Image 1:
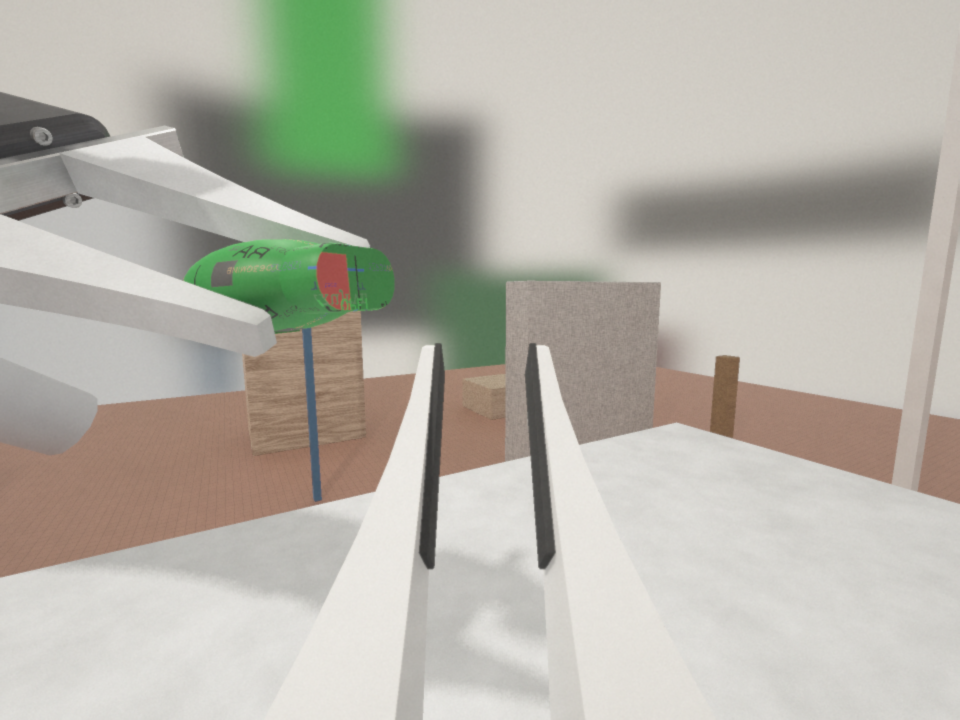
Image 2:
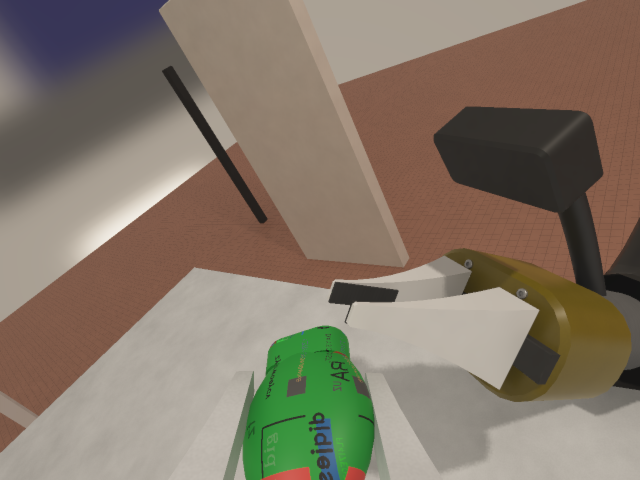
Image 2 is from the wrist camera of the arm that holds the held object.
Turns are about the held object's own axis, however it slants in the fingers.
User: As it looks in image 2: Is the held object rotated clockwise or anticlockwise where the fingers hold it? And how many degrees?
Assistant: 27° anticlockwise
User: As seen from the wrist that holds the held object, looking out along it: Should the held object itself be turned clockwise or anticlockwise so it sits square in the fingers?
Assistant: clockwise
